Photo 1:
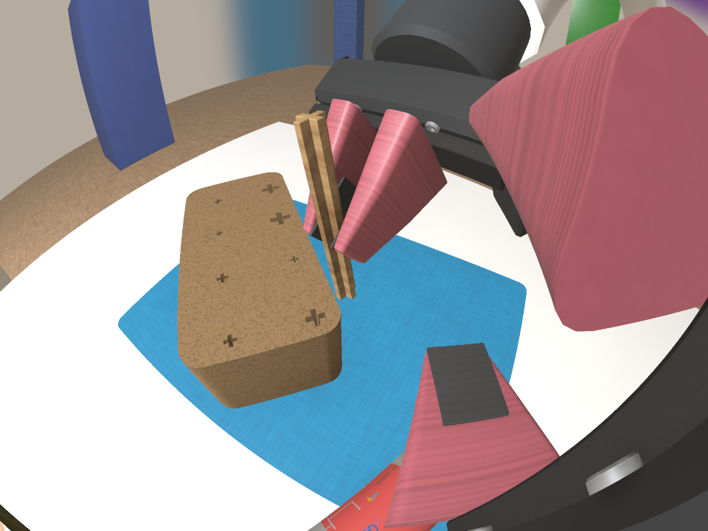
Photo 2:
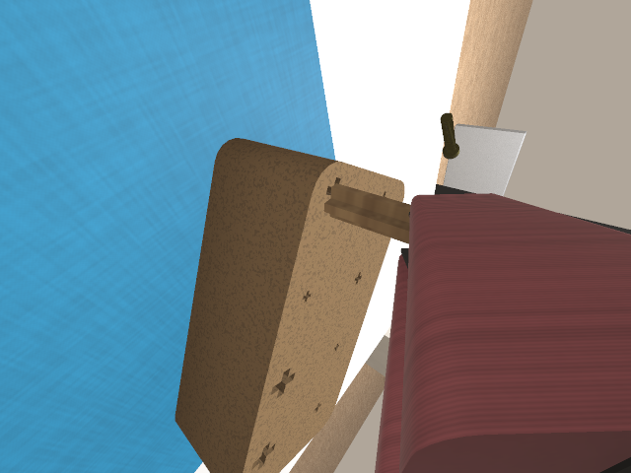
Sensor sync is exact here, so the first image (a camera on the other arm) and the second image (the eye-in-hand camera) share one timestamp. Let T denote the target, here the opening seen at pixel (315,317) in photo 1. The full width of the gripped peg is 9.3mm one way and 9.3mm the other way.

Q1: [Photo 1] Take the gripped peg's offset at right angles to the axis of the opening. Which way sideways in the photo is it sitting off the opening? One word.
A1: right

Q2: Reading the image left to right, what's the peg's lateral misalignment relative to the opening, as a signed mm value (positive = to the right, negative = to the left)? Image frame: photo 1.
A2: +14.3 mm

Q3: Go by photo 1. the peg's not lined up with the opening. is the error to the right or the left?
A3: to the right

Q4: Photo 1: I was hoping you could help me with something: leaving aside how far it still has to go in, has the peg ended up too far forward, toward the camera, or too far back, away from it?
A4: back

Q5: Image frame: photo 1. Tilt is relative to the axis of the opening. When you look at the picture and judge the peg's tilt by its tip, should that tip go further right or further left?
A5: The tip should go further left.

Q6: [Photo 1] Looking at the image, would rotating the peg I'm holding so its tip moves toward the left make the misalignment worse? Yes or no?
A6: No

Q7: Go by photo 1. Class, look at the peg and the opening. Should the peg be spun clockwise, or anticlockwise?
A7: clockwise

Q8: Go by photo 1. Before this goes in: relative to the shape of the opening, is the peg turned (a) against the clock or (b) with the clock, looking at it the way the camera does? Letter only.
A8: a

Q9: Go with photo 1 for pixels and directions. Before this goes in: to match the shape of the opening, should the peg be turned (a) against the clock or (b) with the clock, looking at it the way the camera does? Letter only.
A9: b

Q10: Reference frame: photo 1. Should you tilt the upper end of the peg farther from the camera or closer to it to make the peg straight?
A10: farther

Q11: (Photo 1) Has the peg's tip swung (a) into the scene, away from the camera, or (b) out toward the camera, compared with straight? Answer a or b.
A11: a
